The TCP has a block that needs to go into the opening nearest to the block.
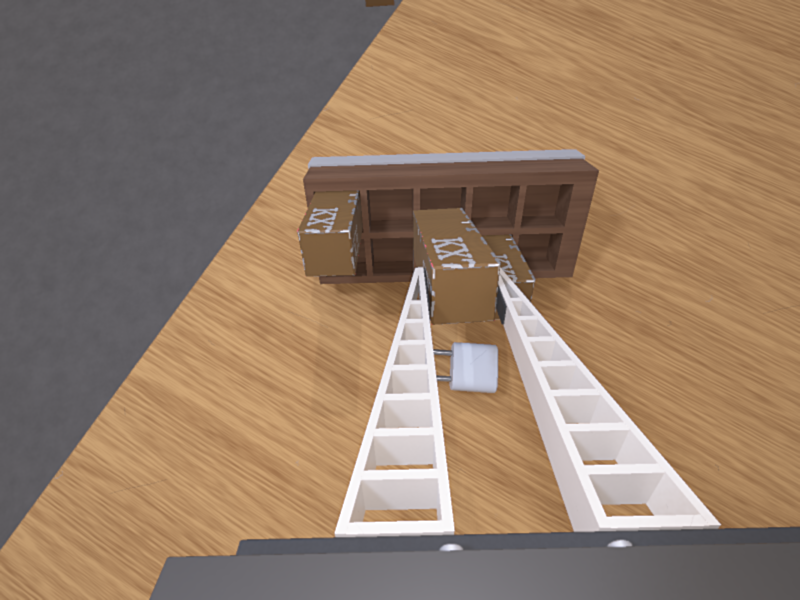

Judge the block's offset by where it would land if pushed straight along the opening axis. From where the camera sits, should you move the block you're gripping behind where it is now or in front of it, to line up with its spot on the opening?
Behind
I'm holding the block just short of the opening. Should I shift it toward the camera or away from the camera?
I should shift it away from the camera.
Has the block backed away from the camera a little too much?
No
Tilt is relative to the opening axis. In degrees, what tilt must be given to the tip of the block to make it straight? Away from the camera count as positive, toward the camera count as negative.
-4°
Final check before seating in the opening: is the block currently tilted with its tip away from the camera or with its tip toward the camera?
It is tilted with its tip 4° away from the camera.
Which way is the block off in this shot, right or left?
It's off to the left.
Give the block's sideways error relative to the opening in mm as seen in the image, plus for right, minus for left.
-6 mm
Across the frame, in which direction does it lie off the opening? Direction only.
left
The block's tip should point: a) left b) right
b
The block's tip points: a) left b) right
a
